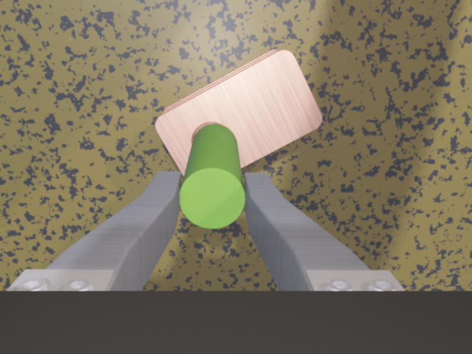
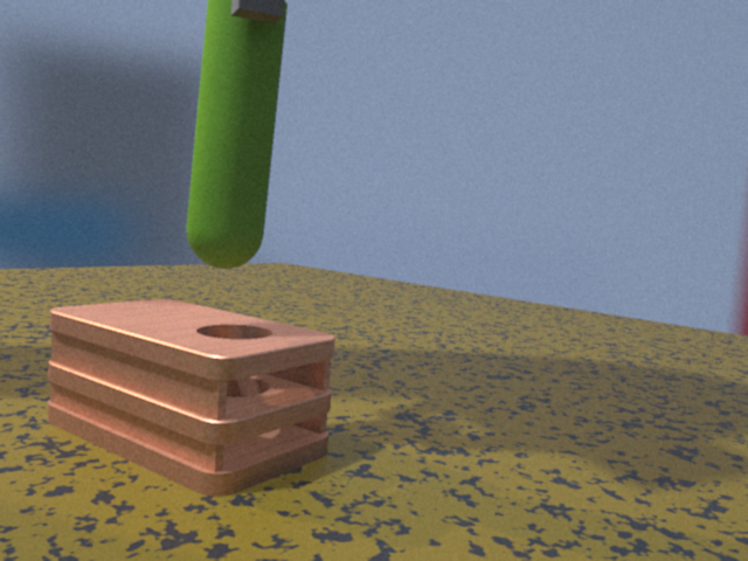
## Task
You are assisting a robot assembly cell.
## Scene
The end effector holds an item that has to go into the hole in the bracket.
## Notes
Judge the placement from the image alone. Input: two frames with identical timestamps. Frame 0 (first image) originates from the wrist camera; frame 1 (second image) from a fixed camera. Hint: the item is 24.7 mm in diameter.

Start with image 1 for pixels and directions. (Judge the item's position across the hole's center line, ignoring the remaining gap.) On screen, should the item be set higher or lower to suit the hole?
lower
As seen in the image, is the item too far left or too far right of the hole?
Too far right
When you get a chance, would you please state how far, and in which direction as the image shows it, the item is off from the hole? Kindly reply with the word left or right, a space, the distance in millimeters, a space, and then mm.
right 2.4 mm
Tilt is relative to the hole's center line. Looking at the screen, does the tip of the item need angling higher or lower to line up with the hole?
Lower
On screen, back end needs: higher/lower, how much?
Higher, 3°
